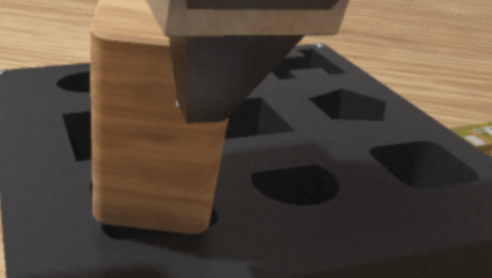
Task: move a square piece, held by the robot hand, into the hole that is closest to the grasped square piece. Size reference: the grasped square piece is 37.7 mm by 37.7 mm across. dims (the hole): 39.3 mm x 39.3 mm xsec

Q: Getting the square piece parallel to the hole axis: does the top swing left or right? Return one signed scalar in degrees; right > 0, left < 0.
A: -3
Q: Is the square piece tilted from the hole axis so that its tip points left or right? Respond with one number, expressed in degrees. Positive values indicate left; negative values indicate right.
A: 3
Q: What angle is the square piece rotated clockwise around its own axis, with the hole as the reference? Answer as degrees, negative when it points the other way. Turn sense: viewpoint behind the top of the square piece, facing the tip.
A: 20
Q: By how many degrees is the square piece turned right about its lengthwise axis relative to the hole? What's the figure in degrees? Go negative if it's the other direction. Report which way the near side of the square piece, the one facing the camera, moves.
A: -20
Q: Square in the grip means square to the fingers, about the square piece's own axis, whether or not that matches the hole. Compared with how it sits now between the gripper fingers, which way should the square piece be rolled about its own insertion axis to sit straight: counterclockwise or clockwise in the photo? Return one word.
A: counterclockwise
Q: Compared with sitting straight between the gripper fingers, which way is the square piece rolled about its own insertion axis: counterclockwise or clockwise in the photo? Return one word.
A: clockwise
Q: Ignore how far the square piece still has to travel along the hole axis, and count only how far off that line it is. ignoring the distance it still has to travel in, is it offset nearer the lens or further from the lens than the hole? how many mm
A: nearer the lens, 3 mm
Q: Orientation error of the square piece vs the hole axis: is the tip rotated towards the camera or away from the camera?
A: Away
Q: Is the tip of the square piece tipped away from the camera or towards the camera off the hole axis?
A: Away
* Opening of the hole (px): (151,200)
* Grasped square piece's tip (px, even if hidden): (154,189)
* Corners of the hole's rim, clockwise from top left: (87,178), (188,166), (223,224), (107,242)
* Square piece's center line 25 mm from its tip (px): (159,132)
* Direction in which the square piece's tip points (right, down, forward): [-0.07, 0.72, 0.69]
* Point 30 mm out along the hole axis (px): (152,124)
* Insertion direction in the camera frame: [-0.02, 0.84, 0.54]
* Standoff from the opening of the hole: 7 mm
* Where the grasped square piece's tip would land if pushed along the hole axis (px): (154,206)
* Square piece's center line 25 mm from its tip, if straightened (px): (155,124)
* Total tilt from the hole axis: 12°
